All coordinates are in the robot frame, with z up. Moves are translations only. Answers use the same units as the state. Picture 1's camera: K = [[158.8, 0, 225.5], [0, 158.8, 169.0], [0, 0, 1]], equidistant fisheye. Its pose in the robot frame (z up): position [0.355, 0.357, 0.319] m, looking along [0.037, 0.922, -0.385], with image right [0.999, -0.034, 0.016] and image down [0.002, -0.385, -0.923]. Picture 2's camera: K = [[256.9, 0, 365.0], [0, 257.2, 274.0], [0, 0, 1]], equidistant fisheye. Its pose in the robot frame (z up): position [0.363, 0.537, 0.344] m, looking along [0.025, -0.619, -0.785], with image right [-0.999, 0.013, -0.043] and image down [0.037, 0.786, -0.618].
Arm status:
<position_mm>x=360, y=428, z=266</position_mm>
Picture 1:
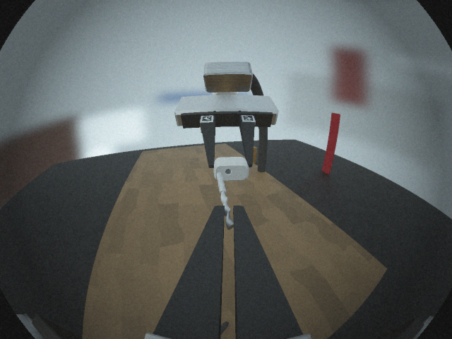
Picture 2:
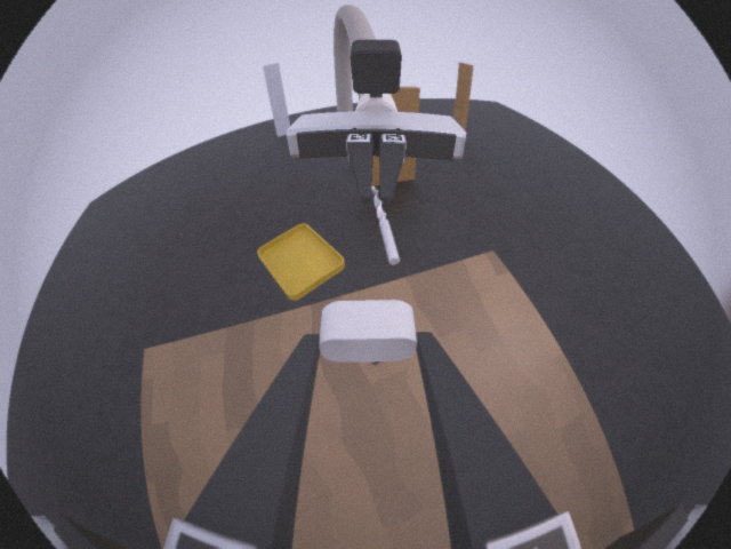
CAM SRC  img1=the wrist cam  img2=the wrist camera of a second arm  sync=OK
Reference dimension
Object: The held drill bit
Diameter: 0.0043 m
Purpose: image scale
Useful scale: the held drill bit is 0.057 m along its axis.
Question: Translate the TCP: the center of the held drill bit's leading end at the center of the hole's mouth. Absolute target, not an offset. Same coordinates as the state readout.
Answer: x=368, y=446, z=260
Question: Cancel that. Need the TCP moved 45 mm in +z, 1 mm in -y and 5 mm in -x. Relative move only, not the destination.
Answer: x=-5, y=-1, z=45
